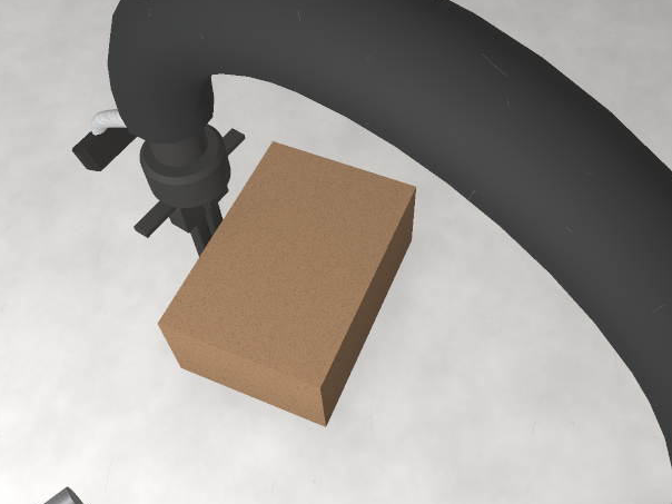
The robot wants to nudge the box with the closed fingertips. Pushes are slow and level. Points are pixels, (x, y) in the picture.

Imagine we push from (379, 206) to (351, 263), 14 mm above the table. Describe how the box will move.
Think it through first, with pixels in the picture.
In the picture, it goes mostly down.
The center of mass is at (298, 277). Projected to the push's height, it's at (300, 293).
The push's line passes right of the center of mass.
Pushing down, right of the center of mass, turns it clockwise.
Answer: It slides, and turns clockwise by about 10° (seen from above).
